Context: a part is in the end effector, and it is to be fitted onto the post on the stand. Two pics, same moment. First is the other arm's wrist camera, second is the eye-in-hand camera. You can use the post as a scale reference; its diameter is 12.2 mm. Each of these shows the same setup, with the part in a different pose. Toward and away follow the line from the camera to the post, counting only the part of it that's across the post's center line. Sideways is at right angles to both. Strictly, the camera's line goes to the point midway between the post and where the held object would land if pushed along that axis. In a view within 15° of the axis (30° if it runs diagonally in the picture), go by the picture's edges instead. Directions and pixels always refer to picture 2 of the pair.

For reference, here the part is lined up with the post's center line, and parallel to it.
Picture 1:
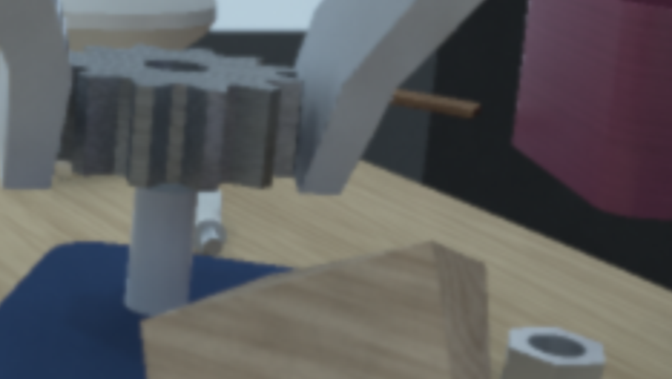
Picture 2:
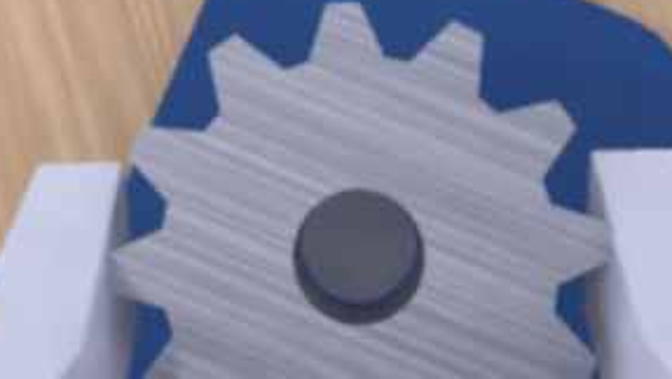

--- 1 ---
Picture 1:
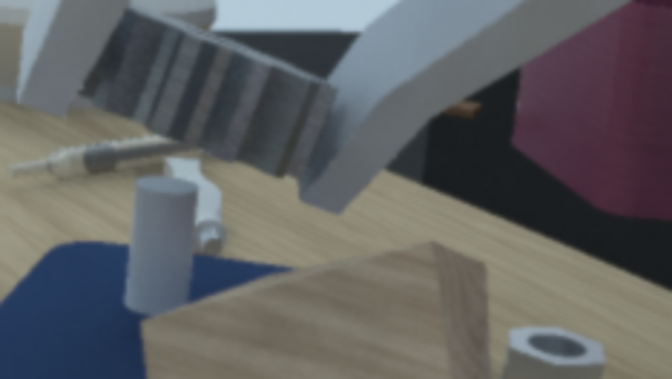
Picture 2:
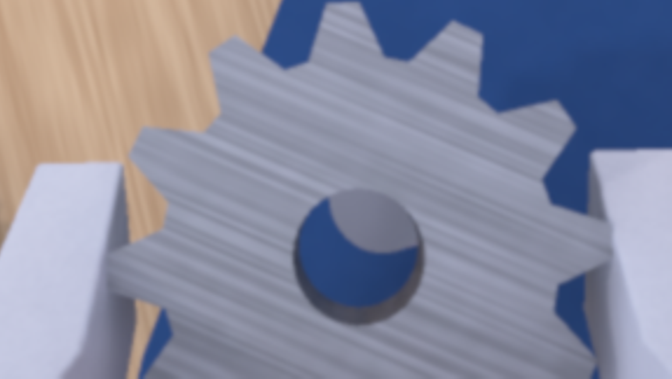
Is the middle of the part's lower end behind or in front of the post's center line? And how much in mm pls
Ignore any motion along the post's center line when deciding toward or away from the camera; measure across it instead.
0.1 mm in front
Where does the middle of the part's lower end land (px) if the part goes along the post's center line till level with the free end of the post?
[390, 237]
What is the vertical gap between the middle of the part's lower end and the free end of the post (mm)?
11.7

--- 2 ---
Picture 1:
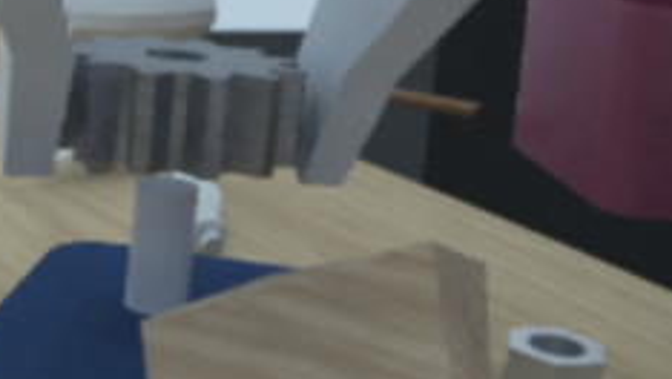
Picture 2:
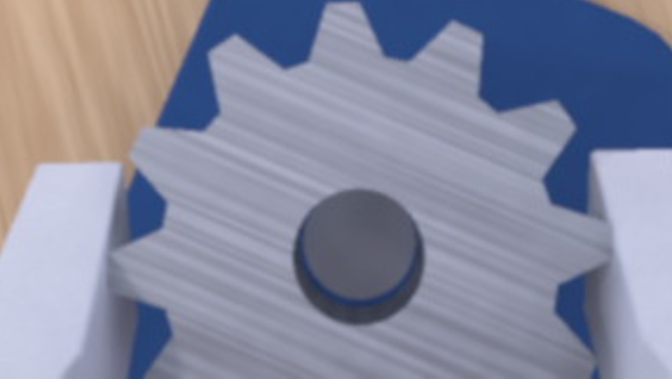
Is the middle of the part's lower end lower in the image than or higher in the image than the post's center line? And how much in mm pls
0.1 mm lower
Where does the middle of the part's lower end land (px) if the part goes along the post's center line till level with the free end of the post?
[359, 241]
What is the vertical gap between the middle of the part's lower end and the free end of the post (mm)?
7.0

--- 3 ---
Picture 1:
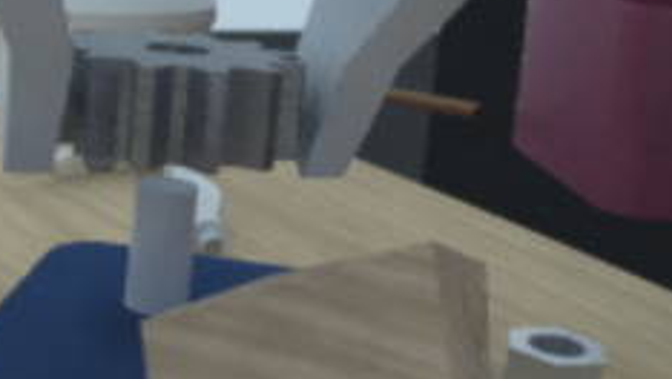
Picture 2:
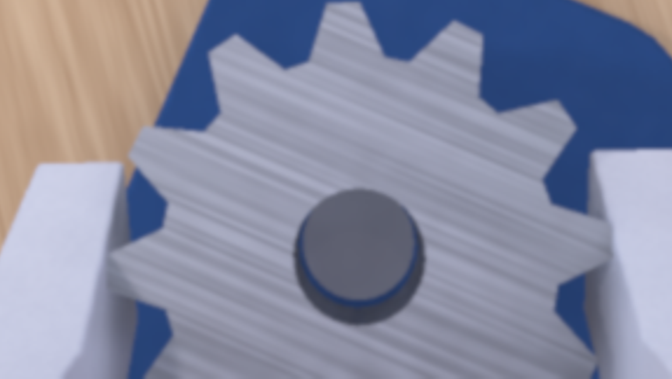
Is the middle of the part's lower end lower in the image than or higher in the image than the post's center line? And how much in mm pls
0.1 mm higher
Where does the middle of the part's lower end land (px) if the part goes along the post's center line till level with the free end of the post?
[358, 241]
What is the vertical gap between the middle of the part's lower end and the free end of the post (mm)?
8.1

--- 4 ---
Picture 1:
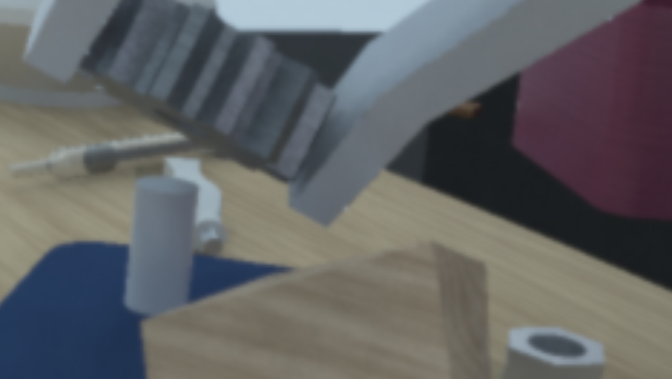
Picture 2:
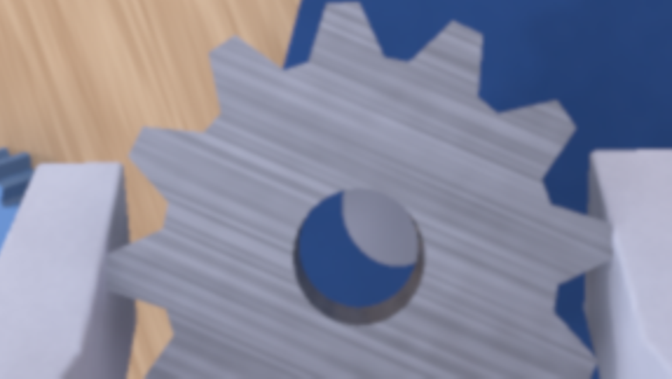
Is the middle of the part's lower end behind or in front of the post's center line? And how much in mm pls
1.0 mm in front
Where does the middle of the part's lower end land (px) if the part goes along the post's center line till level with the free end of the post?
[404, 218]
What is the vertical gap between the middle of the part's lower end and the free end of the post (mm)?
11.8

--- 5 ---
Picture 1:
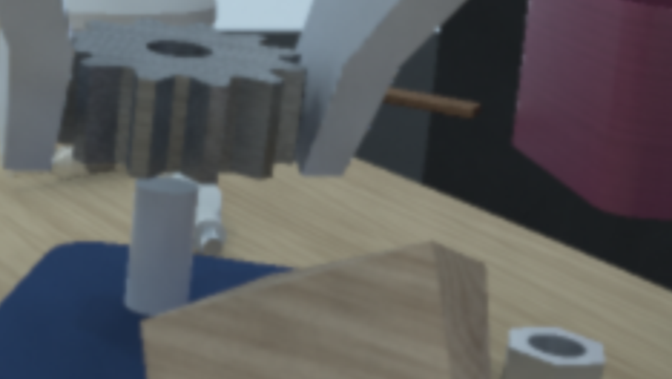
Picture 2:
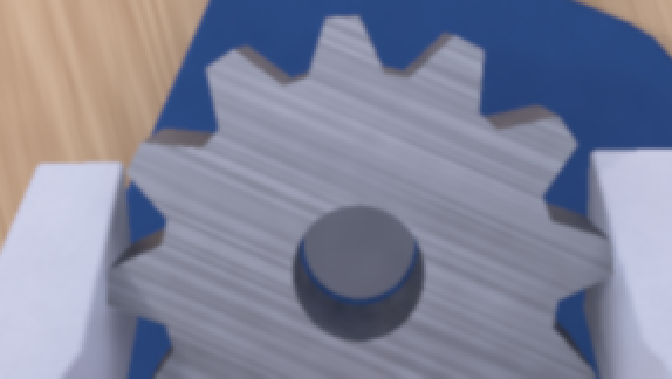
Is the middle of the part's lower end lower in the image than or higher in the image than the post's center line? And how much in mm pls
0.1 mm higher
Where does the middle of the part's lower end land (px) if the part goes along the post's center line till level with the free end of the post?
[358, 240]
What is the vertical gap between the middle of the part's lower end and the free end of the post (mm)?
8.5
